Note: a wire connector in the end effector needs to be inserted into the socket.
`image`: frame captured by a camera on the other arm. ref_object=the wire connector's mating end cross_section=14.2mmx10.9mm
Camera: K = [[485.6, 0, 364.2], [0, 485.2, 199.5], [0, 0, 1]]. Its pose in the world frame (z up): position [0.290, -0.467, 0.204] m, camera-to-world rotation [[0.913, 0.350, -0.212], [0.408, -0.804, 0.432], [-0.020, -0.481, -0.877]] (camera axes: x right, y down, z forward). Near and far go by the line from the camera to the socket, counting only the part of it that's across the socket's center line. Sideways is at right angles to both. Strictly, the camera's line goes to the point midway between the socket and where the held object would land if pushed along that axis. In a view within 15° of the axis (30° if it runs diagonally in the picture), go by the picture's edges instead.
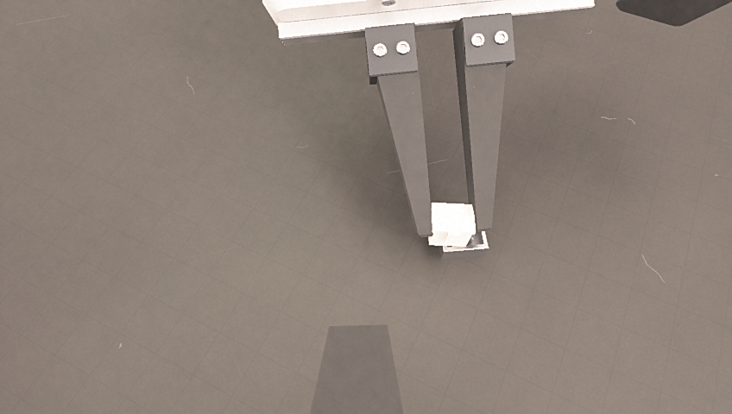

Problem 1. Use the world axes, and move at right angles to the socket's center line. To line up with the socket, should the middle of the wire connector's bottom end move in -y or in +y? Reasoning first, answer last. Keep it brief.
Move right ≈ 6.1 mm, along [1.00, 0.04, 0.00]
Move away from the camera ≈ 2.8 mm, along [-0.04, 1.00, 0.00]
y: 6.1 × 0.04 + 2.8 × 1.0 = 3.0 mm
Answer: +y
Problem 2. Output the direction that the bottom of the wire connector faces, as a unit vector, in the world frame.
[-0.05, -0.02, -1.00]
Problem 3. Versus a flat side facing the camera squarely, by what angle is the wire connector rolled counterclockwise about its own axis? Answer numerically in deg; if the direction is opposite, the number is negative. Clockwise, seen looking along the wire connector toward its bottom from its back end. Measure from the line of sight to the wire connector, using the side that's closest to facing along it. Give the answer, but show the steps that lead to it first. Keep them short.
Across its bottom, its midline runs from [428, 232] to [464, 234]
Square to the camera, that would run from [429, 226] to [463, 240]
So it's rolled about 23° counterclockwise
Answer: +23
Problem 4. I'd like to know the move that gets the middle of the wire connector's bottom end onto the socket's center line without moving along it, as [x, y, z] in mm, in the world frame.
[5.9, 3.1, 0.0]
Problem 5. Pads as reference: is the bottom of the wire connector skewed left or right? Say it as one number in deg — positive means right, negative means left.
-5
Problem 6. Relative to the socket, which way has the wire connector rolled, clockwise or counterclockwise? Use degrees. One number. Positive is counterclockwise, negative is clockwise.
-7
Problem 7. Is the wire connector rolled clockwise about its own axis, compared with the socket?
yes
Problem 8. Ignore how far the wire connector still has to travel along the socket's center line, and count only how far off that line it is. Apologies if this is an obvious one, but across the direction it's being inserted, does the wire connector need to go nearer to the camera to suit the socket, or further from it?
further
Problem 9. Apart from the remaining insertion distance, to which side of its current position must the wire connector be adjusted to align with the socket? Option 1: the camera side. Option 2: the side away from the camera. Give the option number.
2
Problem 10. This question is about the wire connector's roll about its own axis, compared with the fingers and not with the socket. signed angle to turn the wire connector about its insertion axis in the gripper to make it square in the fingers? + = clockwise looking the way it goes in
-7°
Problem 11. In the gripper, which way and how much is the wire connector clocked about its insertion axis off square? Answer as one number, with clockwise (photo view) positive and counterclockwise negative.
7°
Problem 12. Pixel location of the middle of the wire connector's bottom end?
[446, 233]
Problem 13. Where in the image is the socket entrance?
[463, 232]
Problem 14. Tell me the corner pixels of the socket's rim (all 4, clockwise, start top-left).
[442, 221], [478, 218], [484, 244], [447, 247]
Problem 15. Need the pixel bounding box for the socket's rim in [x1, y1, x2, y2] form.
[442, 218, 484, 247]
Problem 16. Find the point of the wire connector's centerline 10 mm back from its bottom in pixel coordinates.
[451, 222]
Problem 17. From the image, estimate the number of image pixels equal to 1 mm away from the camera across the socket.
2.3
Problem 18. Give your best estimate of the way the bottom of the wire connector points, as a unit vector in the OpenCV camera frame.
[-0.03, 0.48, 0.88]
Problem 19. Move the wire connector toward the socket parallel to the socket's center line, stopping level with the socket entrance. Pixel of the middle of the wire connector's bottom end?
[446, 233]
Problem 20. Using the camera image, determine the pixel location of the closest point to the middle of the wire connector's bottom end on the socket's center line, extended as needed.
[463, 232]
